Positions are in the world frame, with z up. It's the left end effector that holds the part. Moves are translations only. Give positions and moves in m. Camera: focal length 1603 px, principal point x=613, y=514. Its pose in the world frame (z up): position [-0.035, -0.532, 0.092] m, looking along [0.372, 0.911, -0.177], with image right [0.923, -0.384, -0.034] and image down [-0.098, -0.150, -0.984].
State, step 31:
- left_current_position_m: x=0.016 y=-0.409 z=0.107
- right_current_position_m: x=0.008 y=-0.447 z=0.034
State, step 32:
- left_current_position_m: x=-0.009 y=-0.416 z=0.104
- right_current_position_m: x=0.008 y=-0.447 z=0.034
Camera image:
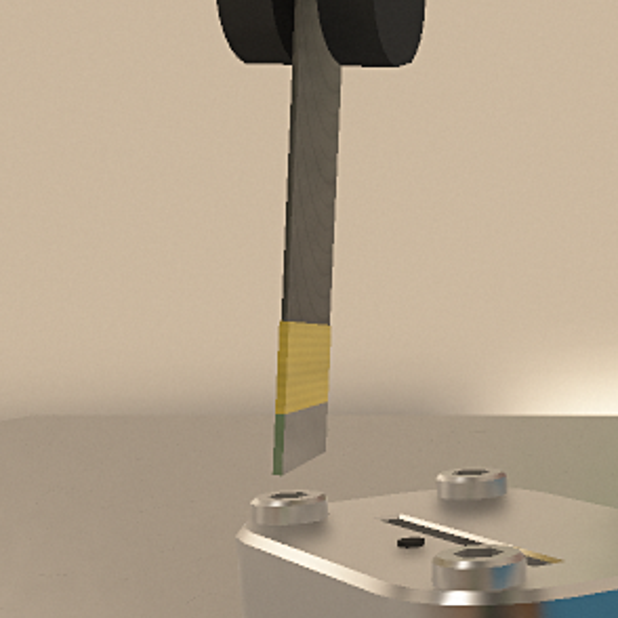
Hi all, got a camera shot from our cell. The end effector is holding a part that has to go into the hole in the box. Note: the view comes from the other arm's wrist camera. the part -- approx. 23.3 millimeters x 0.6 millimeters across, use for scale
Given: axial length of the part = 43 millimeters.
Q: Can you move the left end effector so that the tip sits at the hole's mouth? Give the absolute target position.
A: x=0.002 y=-0.419 z=0.098
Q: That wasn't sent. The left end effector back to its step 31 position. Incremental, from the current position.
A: x=0.025 y=0.007 z=0.003
